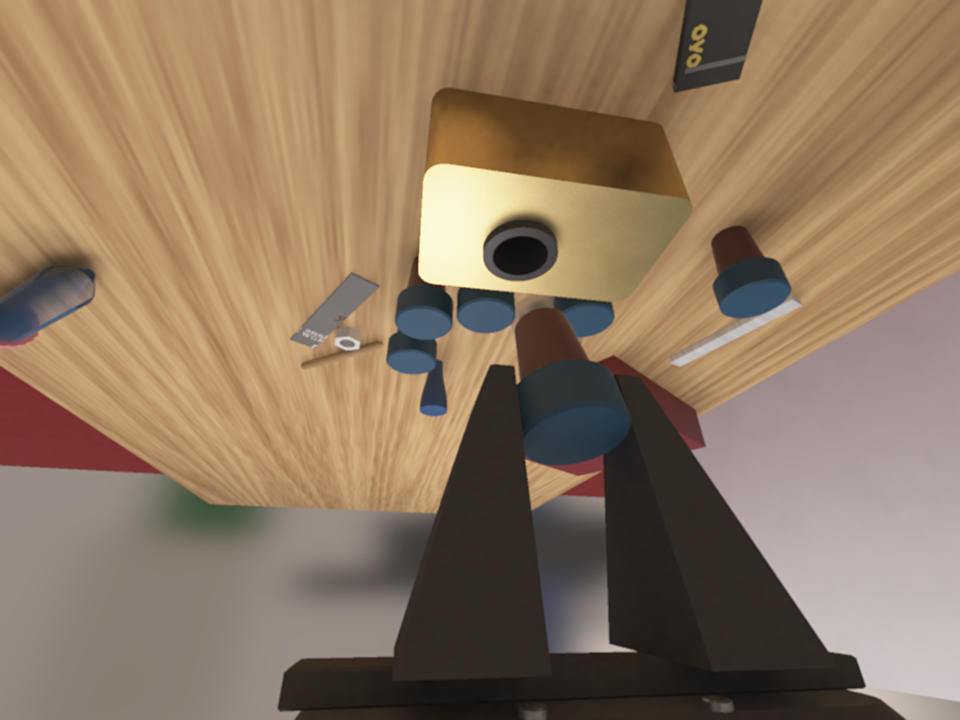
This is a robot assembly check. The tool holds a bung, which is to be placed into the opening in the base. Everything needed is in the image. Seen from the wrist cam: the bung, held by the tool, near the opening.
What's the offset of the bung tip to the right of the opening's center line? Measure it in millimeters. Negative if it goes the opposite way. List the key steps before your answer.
Tip at (541, 328), opening at (520, 256)
Gap along the axis ≈ 39.0 mm
Pushed straight in, it lands at (533, 239)
Its miss has a component of 14.1 px to the right
Scale that way ≈ 2.7 px/mm
Offset = 14.1 / 2.7 = 5.2 mm
Answer: 5.2
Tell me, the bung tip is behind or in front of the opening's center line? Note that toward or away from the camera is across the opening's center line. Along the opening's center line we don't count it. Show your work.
Tip at (541, 328), opening at (520, 256)
Gap along the axis ≈ 39.0 mm
Pushed straight in, it lands at (533, 239)
Its miss has a component of 15.6 px toward the viewer
Scale that way ≈ 1.94 px/mm
Offset = 15.6 / 1.94 = 8.0 mm
Answer: in front
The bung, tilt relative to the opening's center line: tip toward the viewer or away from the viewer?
away
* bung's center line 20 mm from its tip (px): (555, 376)
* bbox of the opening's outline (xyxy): [492, 235, 548, 275]
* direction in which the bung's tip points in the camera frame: [-0.12, -0.74, 0.67]
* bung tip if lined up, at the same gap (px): (526, 342)
